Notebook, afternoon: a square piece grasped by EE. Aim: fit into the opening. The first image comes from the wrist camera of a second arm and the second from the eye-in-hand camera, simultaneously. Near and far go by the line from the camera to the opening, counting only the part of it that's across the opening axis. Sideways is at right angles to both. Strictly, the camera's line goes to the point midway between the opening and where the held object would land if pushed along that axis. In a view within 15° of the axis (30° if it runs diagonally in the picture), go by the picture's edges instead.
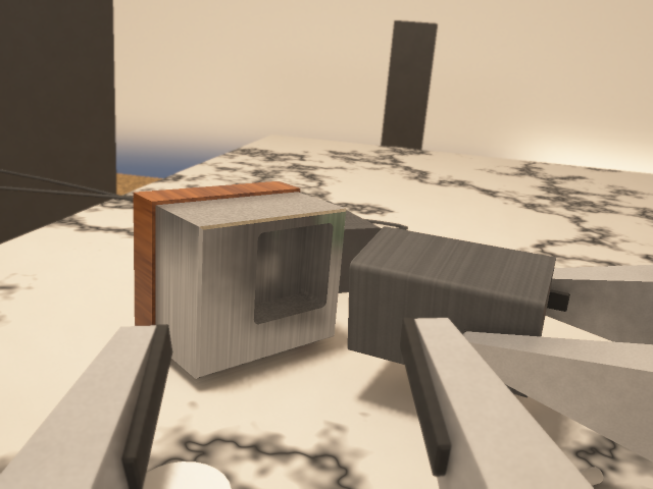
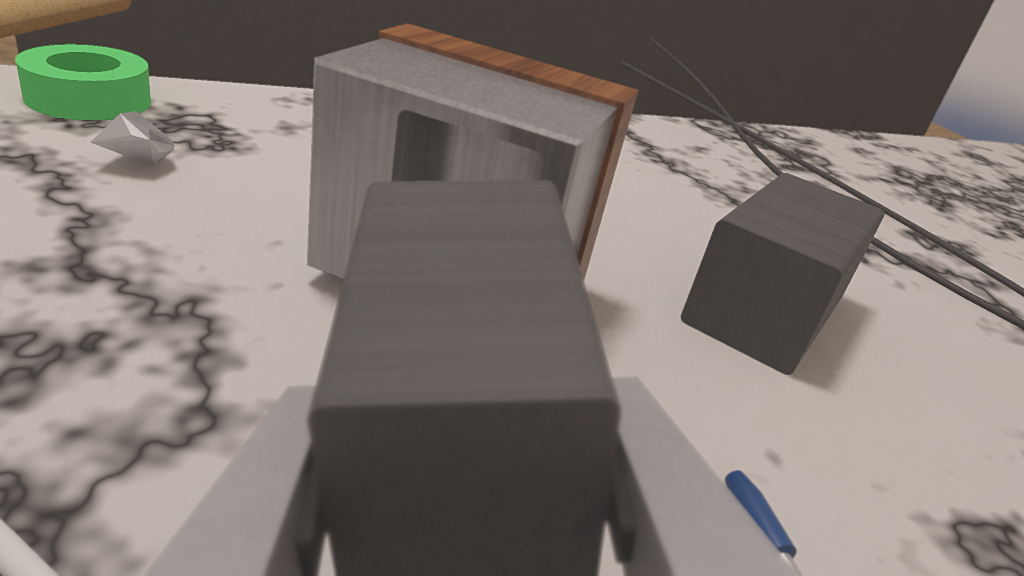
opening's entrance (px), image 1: (294, 272)
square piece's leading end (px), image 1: (367, 286)
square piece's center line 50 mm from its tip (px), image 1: (494, 314)
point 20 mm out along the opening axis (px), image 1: (325, 288)
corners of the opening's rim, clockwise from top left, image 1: (258, 233), (333, 222), (326, 306), (253, 325)
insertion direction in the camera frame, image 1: [-0.65, -0.27, 0.71]
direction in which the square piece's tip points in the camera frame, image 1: [-0.91, -0.18, 0.37]
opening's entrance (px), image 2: (458, 202)
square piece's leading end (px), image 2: (463, 263)
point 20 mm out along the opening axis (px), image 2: (422, 232)
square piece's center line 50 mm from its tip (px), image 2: (466, 423)
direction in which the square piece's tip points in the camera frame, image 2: [-0.07, -0.53, 0.84]
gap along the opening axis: 28.6 mm
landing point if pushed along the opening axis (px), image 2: (510, 217)
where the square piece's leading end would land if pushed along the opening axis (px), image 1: (320, 265)

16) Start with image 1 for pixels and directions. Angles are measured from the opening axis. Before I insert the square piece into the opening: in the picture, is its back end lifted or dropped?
Lifted

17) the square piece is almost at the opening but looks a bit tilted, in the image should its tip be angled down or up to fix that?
its tip should be angled up.

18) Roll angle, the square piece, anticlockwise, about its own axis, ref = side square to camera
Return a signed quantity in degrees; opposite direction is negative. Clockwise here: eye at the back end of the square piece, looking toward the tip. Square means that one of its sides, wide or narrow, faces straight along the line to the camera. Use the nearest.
31

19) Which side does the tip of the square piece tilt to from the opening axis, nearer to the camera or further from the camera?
nearer

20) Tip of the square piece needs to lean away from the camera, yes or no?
Yes

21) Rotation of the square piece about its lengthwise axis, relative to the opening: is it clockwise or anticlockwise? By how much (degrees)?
anticlockwise, 10°

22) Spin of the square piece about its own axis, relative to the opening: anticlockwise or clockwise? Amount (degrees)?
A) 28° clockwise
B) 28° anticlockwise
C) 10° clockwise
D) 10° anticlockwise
D

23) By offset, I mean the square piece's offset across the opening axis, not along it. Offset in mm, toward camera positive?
-12.1 mm

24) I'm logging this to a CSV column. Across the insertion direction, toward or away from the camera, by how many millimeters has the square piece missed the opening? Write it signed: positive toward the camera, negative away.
-12.1

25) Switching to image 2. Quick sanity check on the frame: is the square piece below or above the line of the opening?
Below

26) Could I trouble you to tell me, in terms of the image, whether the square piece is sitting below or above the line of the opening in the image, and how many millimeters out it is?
Below, 11.4 mm
